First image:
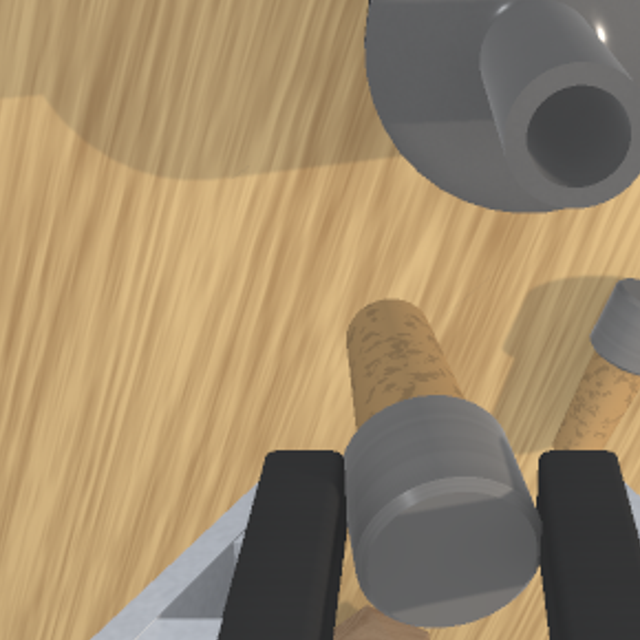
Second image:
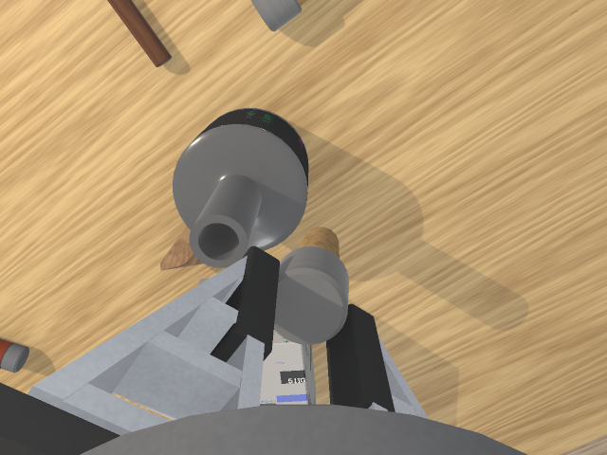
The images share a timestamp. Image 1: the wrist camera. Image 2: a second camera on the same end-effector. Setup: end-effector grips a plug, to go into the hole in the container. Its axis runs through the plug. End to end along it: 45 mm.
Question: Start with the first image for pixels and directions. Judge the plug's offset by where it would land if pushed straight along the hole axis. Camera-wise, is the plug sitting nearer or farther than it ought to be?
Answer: farther

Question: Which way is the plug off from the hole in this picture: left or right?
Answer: left

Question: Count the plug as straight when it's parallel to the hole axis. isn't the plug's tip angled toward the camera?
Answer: yes

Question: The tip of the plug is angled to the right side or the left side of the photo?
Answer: It is angled to the left side.

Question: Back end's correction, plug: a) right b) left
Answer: b
